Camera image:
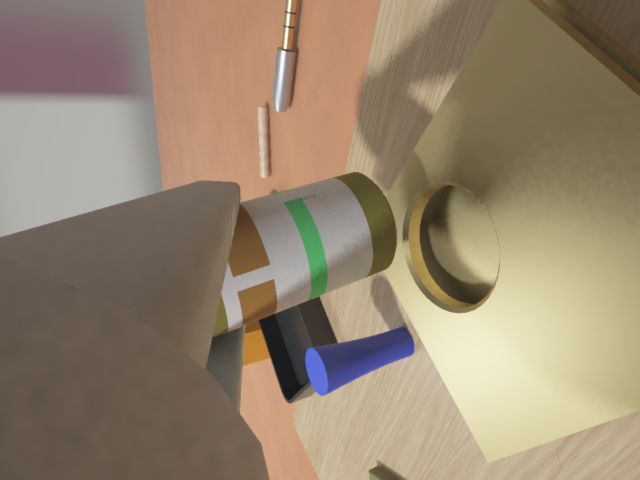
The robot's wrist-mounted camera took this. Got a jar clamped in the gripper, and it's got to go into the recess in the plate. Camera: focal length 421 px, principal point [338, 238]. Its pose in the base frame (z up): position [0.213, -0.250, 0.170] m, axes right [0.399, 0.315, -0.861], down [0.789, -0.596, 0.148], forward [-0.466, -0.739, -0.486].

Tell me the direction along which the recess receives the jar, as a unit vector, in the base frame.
[0.00, 0.00, -1.00]
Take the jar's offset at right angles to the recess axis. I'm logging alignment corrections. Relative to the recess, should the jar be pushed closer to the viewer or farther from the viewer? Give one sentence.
It should be pushed closer to the viewer.
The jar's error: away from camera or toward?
Away from the camera.
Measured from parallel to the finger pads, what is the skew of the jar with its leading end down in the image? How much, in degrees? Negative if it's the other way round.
-10
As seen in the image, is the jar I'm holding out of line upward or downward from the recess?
upward
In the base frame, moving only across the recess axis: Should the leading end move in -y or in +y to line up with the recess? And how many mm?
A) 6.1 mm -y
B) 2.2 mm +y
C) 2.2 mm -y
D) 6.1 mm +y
D
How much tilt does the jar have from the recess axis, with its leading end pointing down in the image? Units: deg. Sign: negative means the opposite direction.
-8
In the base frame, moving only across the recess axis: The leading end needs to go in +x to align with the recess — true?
yes
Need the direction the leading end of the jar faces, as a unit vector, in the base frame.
[-0.07, 0.15, -0.99]
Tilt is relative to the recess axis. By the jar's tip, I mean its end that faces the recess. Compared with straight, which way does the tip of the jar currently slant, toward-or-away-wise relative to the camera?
Toward the camera
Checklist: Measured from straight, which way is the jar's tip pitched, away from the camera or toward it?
The tip is pitched 5° toward the camera.
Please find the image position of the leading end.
[370, 220]
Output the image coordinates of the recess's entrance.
[444, 247]
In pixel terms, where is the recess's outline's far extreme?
[406, 252]
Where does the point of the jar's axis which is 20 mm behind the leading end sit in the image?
[319, 237]
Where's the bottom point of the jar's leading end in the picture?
[383, 263]
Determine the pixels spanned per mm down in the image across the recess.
3.0
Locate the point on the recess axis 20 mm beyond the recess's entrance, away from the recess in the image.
[397, 257]
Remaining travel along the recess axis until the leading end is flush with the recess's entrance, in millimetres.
17.5 mm
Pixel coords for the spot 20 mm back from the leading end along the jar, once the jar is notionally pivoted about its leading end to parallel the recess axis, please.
[319, 228]
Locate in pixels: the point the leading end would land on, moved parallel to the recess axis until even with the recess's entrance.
[409, 214]
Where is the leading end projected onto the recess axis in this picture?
[403, 256]
